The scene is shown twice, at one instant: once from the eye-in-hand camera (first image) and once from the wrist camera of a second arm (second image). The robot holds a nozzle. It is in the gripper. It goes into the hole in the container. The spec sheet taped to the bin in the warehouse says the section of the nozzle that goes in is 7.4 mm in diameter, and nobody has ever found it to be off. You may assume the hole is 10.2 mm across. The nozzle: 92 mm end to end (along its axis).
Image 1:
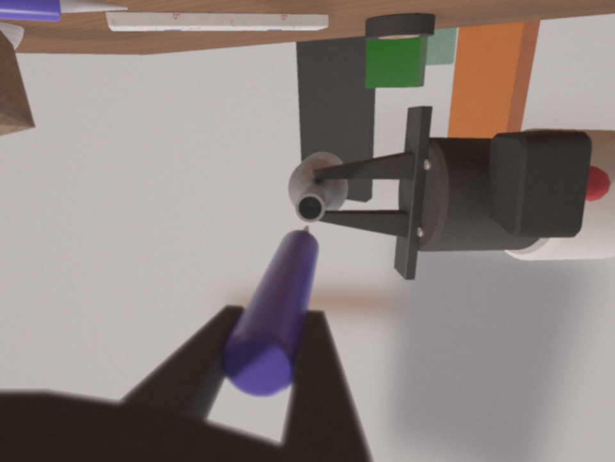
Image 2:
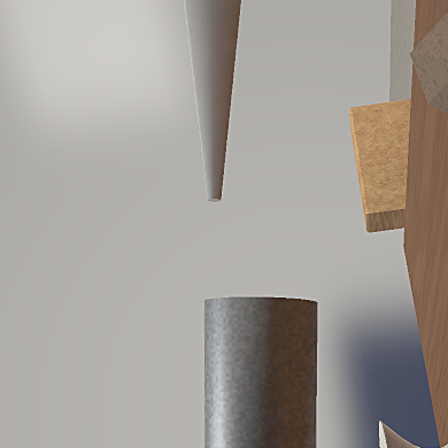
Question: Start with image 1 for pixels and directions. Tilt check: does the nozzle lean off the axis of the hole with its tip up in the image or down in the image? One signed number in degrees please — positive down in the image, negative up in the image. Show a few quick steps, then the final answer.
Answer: Tip at (307, 227)
50 mm back along its center line: (290, 274)
If it were straight, that would be at (291, 272)
The difference has a component of 1.8 px down in the image
At about 3.42 px/mm, that's 1.8 / 3.42 = 0.5 mm
Its rear end leans asin(0.5 / 50) = 1° that way, so its tip points up in the image
=> -1
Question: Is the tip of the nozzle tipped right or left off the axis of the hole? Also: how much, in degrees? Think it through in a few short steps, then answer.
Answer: Tip at (307, 227)
50 mm back along its center line: (290, 274)
If it were straight, that would be at (291, 272)
The difference has a component of 0.7 px left
At about 3.63 px/mm, that's 0.7 / 3.63 = 0.2 mm
Its rear end leans asin(0.2 / 50) = 0° that way
=> 0°
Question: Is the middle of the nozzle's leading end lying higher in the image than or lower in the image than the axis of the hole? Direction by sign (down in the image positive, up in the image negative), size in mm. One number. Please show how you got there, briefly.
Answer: Tip at (307, 227), hole at (310, 208)
Gap along the axis ≈ 11.4 mm
Pushed straight in, it lands at (309, 220)
Its miss has a component of 12.3 px down in the image
Scale that way ≈ 2.29 px/mm
Offset = 12.3 / 2.29 = 5.4 mm
=> +5.4
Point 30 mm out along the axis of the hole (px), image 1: (303, 225)
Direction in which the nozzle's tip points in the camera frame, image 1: [0.09, -0.27, 0.96]
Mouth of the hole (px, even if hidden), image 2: (261, 302)
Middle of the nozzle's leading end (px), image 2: (214, 200)
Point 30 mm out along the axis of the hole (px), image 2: (262, 25)
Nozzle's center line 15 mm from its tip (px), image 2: (213, 62)
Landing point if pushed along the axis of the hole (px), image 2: (214, 302)
